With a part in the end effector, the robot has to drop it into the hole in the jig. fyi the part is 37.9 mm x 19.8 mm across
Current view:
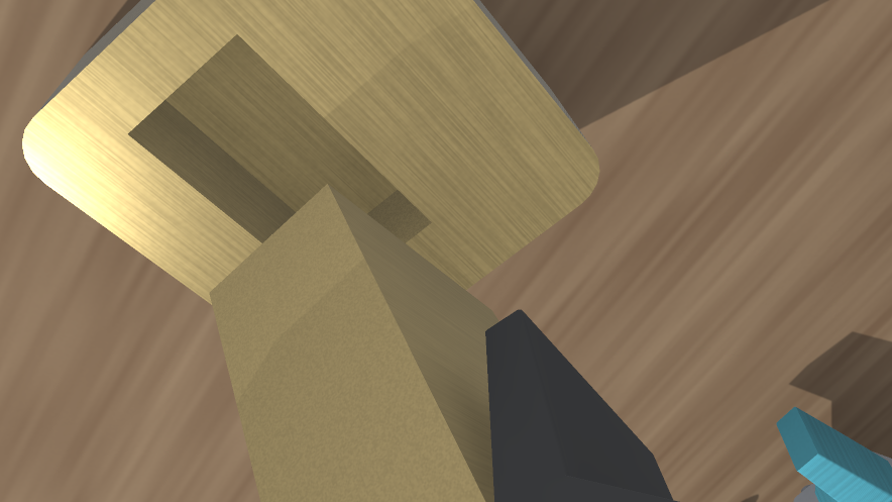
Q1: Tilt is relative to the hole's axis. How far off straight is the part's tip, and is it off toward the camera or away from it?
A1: 7°, toward the camera

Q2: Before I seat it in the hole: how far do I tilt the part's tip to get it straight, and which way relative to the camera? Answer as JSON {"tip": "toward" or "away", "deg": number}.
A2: {"tip": "away", "deg": 7}

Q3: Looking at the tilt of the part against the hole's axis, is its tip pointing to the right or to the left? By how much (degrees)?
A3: 15° left

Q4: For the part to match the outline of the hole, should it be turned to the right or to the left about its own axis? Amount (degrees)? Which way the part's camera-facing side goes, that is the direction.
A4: 0°

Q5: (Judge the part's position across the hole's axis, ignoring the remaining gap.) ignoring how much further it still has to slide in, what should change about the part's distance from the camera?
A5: make it closer

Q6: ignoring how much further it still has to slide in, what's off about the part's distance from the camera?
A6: it's too far

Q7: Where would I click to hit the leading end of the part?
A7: x=367, y=302

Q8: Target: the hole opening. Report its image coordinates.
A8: x=289, y=181

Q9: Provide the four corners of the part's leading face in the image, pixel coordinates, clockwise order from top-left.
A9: x=209, y=292, x=327, y=183, x=492, y=310, x=397, y=393

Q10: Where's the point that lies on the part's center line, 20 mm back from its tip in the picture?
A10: x=420, y=415

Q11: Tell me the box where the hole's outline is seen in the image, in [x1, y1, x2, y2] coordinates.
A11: [127, 33, 431, 300]

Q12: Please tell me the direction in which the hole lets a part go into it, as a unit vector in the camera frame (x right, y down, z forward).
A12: [-0.16, -0.50, 0.85]

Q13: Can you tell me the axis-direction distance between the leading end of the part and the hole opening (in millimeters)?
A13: 12.4

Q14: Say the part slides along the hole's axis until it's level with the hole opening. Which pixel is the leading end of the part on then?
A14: x=362, y=252

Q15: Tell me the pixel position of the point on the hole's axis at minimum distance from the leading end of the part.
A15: x=286, y=227

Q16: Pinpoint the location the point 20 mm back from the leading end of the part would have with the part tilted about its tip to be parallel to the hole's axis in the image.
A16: x=376, y=409

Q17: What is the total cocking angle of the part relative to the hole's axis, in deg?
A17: 16
